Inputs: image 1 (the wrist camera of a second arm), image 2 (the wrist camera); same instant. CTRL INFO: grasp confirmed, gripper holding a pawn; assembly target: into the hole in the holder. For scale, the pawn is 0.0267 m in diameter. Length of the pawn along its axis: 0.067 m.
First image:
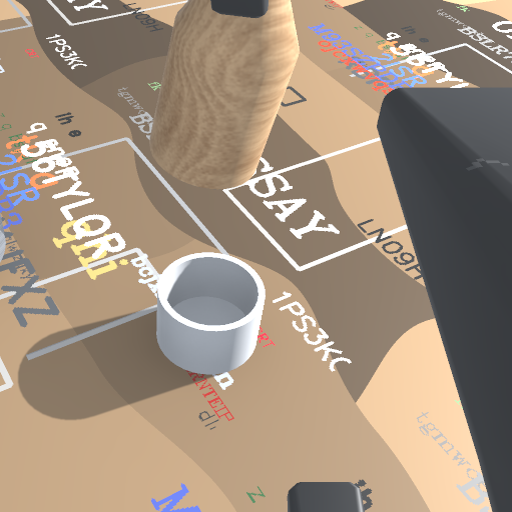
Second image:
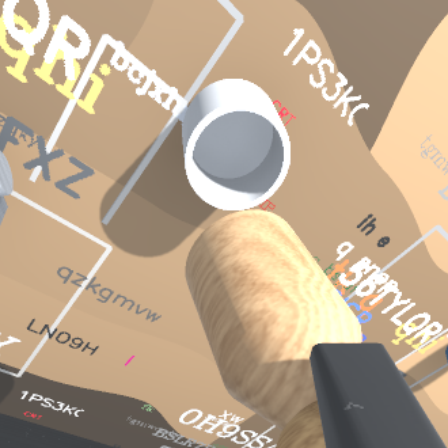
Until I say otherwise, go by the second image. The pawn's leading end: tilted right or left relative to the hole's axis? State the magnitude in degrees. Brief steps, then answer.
Leading end at [241, 263]
30 mm back along its center line: [290, 355]
If it were straight, that would be at [263, 360]
The difference has a component of 27.2 px right
At about 5.47 px/mm, that's 27.2 / 5.47 = 5.0 mm
Its rear end leans asin(5.0 / 30) = 10° that way, so its leading end points left
Final answer: Left, 10°

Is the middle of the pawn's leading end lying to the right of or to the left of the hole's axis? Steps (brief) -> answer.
Leading end at [241, 263], hole at [238, 161]
Gap along the axis ≈ 48.0 mm
Pushed straight in, it lands at [220, 168]
Its miss has a component of 18.9 px left
Scale that way ≈ 3.38 px/mm
Offset = 18.9 / 3.38 = 5.6 mm
Final answer: Left
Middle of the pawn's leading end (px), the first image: [203, 153]
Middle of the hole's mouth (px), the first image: [211, 289]
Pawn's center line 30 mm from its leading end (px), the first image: [236, 40]
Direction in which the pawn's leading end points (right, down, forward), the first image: [-0.22, 0.63, 0.75]
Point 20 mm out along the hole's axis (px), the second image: [247, 194]
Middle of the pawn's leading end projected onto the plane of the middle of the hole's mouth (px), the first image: [192, 288]
